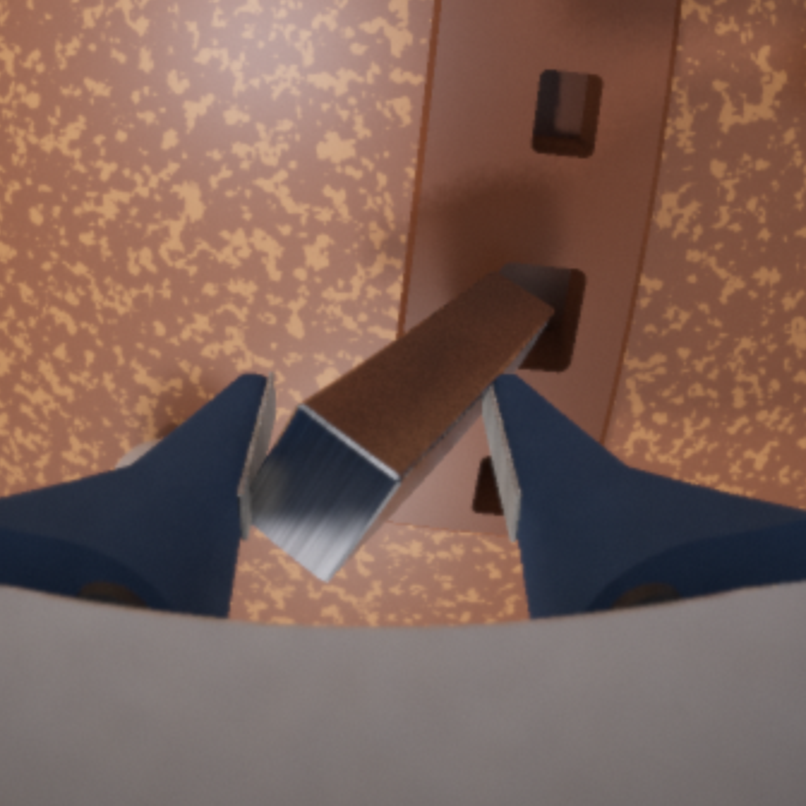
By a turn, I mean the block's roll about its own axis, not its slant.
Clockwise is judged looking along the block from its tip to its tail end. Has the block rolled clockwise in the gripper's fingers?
No

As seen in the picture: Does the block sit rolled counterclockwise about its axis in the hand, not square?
No

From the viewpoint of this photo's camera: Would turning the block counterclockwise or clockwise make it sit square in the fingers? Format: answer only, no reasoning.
Counterclockwise
